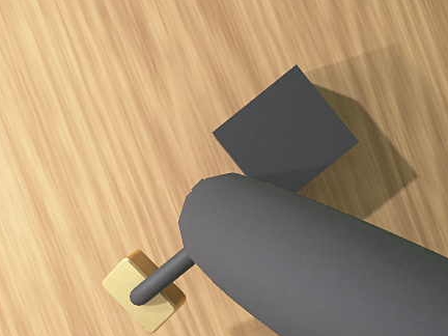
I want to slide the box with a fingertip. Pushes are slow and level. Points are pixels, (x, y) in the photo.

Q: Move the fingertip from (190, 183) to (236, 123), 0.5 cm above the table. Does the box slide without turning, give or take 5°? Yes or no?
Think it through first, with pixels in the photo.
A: In the photo, it goes mostly up.
The center of mass is at (284, 140).
The push's line passes left of the center of mass.
Pushing up, left of the center of mass, turns it clockwise.
Answer: No
